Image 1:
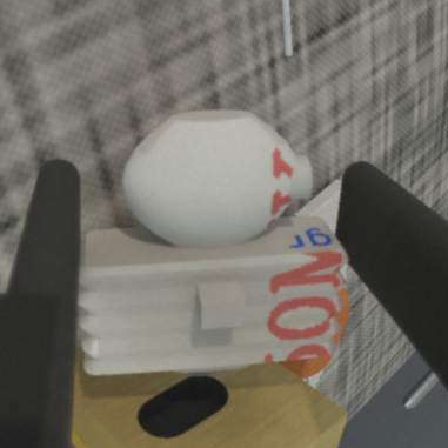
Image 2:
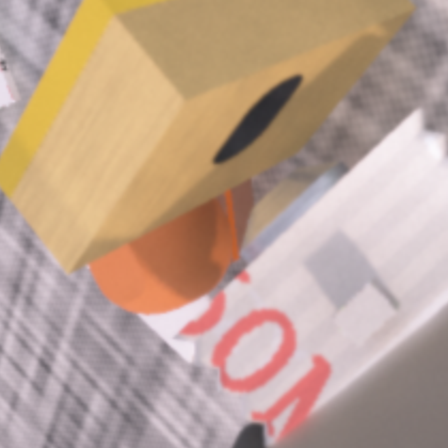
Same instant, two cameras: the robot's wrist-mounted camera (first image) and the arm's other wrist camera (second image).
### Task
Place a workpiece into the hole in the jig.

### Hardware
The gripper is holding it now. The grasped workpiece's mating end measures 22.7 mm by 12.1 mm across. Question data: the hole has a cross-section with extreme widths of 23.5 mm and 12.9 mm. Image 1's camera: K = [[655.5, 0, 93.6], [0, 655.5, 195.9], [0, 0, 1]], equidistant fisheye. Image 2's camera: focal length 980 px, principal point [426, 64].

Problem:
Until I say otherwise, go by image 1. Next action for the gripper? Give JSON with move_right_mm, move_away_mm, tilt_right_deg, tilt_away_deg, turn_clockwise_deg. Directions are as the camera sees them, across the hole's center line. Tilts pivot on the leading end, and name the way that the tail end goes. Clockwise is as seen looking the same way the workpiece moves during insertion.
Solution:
{"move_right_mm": -5.0, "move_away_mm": -2.5, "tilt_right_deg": 2, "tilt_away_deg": -5, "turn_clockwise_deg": -35}
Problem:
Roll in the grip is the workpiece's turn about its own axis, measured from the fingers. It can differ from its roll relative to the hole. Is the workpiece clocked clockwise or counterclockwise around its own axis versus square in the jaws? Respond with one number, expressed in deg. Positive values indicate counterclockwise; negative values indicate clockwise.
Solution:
0
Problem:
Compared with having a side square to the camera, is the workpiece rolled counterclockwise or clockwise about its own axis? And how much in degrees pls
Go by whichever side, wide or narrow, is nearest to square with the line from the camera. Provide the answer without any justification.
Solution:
9° counterclockwise
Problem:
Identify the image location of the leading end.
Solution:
[208, 367]
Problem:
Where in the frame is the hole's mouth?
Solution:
[183, 405]
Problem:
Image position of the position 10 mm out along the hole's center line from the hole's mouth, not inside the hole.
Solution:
[185, 375]
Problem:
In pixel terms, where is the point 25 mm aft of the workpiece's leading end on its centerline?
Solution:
[211, 271]
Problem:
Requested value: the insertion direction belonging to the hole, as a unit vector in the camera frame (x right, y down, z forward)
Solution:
[0.05, 0.87, 0.50]
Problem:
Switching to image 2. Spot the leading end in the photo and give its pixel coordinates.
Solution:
[275, 189]
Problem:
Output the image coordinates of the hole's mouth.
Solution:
[257, 120]
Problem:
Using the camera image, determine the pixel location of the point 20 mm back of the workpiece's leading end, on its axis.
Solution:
[356, 279]
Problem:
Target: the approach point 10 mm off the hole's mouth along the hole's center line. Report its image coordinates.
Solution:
[295, 165]
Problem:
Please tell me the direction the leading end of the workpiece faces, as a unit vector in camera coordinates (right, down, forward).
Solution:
[-0.68, -0.73, 0.10]
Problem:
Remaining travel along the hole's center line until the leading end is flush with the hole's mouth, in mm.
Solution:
10.4 mm
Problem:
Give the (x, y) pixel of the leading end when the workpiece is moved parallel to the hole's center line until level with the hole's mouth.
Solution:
[236, 142]
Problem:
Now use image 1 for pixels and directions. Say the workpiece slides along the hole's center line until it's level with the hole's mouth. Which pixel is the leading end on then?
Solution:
[206, 398]
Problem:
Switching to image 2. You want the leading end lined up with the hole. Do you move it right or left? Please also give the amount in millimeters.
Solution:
5.0 mm right
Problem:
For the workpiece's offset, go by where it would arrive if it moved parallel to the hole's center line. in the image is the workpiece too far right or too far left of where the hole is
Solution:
too far left
